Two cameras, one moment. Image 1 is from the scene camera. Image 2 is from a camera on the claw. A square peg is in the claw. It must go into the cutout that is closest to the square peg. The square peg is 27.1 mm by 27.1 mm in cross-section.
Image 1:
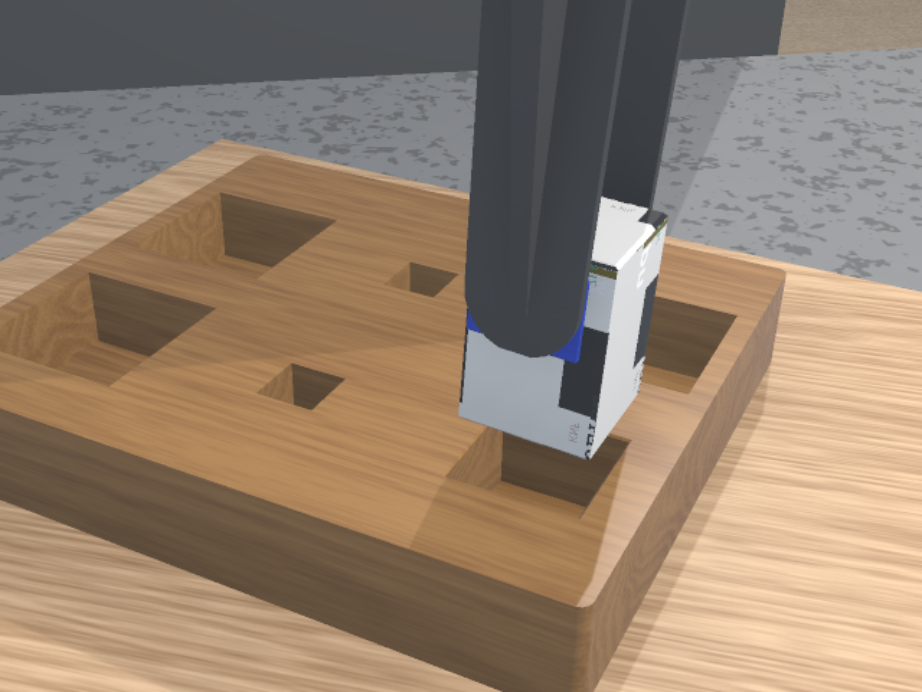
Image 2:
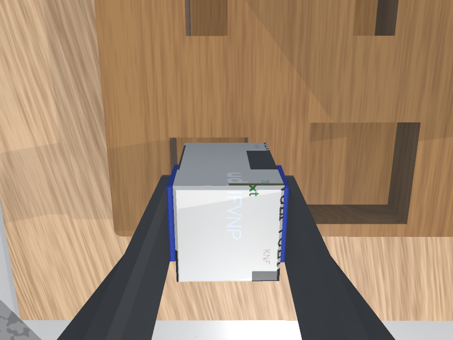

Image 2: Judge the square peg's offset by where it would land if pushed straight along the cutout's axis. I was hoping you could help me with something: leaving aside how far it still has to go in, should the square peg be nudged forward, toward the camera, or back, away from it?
back
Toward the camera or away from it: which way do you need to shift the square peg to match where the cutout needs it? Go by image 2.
Away
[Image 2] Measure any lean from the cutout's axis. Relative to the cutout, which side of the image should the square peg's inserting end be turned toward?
Right
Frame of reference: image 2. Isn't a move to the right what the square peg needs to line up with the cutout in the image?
No
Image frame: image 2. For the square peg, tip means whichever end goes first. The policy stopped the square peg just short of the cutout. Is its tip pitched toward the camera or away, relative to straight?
Its tip is pitched toward the camera.
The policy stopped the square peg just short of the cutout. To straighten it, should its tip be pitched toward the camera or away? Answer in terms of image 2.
Its tip should be pitched away from the camera.
